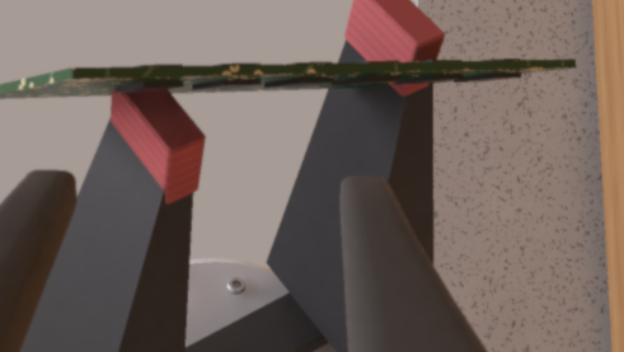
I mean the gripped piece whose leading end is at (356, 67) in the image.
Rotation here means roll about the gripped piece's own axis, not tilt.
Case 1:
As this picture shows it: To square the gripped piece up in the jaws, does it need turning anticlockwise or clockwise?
anticlockwise

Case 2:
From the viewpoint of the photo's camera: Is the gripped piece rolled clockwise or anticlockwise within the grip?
clockwise

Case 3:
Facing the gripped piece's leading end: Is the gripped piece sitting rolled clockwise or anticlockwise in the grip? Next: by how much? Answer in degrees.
18° clockwise
